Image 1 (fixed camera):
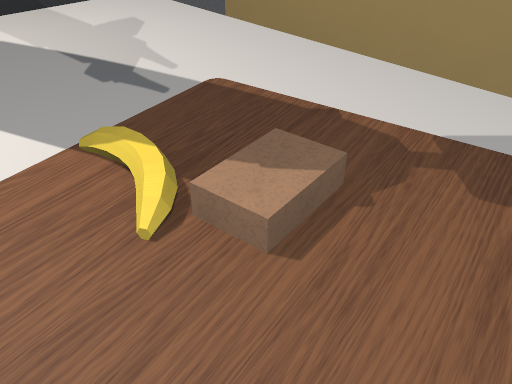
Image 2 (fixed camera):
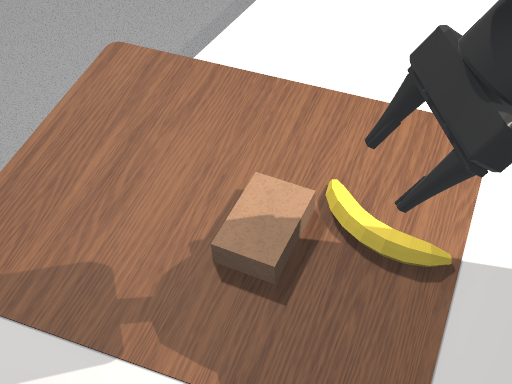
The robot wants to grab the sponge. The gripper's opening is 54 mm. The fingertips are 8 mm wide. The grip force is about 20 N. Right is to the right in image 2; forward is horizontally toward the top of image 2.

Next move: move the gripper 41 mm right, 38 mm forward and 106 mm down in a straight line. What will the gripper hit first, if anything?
Nothing
